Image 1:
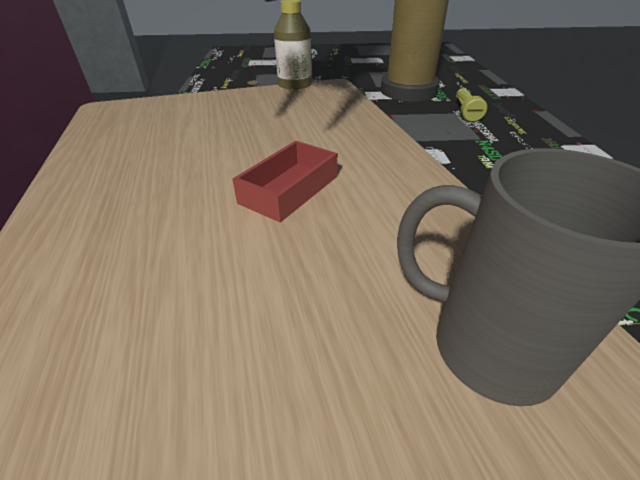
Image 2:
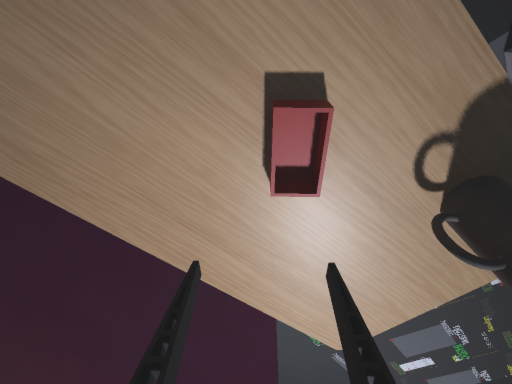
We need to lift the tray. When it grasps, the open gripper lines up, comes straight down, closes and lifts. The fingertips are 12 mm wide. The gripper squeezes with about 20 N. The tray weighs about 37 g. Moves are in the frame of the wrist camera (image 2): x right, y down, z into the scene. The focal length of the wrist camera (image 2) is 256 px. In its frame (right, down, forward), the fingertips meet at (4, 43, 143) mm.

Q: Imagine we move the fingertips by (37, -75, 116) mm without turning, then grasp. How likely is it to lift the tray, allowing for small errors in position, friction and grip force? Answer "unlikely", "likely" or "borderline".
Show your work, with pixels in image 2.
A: Open fingertips: (260, 160) and (331, 160)
Their height above the table: 18 mm
Way in: clear.
The fingers overlap it by 9 mm from their tips.
Width at the pads: 51 mm
Once gripped, the pads press on it head-on.
Weight: about 37 g
Center of mass: (297, 149), 8 mm horizontally from the middle of where it's gripped
The pads can hold that.
Answer: likely
